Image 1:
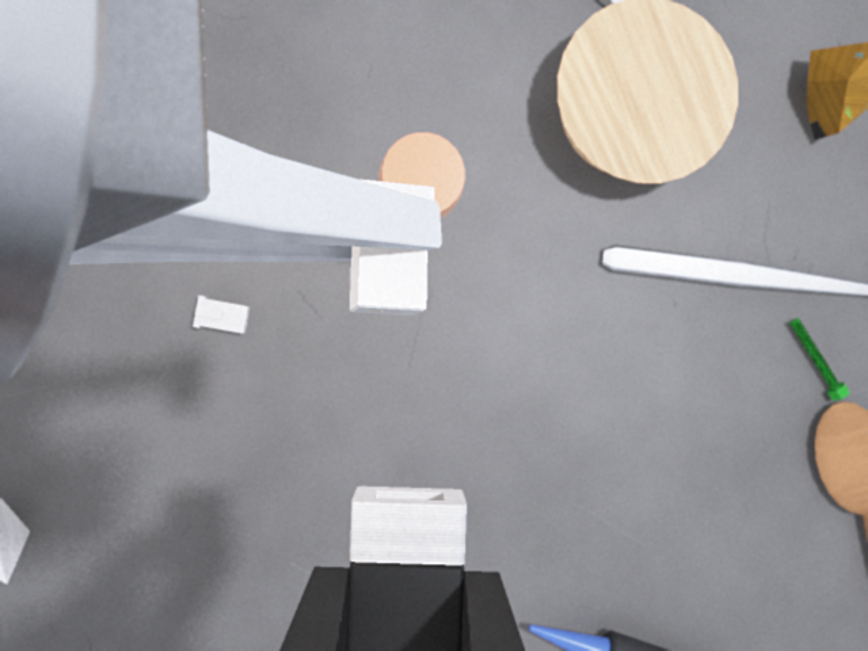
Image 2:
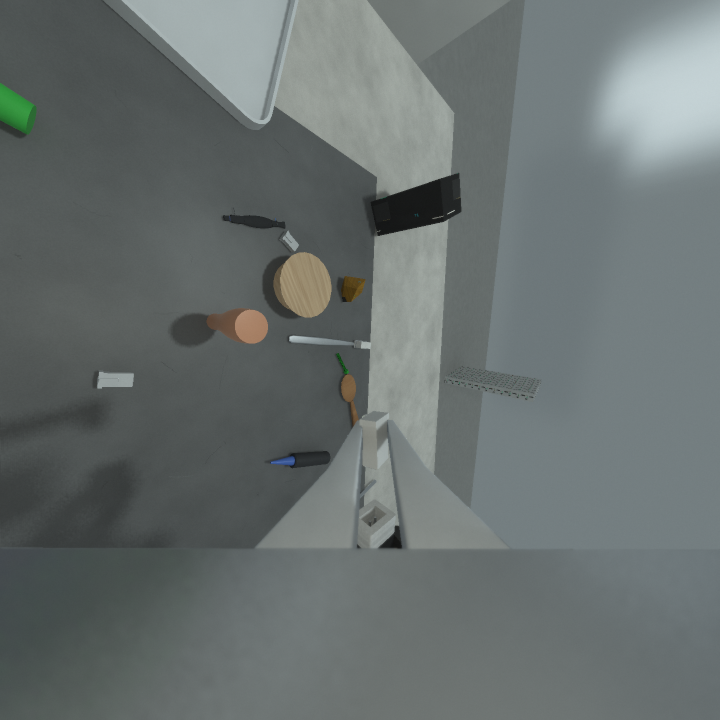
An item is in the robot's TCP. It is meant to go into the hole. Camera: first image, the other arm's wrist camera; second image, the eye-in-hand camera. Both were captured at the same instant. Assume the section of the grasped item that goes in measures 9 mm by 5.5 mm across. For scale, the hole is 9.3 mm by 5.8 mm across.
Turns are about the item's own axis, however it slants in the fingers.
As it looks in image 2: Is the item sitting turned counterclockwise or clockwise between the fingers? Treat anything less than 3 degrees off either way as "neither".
Clockwise
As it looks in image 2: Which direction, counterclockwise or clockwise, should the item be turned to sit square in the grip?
Counterclockwise
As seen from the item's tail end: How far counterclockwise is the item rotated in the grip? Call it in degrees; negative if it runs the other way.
-26
